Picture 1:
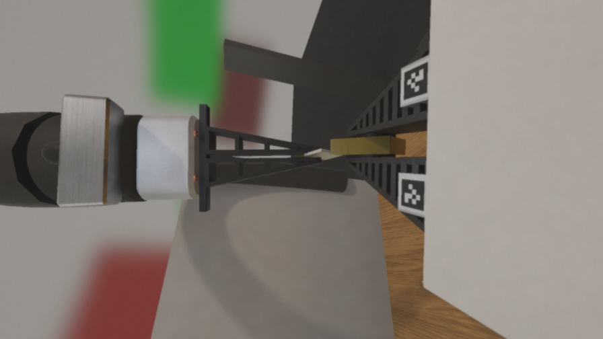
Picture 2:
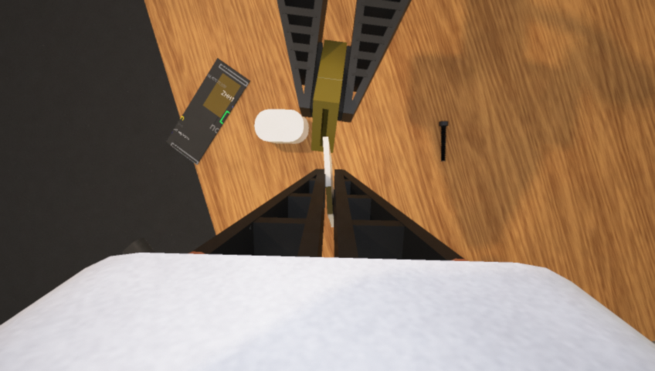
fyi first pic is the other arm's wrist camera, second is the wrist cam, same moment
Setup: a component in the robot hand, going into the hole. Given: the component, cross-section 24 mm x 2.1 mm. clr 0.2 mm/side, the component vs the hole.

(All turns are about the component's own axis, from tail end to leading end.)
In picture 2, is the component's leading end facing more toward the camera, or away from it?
Away
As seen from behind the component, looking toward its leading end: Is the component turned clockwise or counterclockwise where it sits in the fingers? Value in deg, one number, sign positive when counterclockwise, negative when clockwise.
4
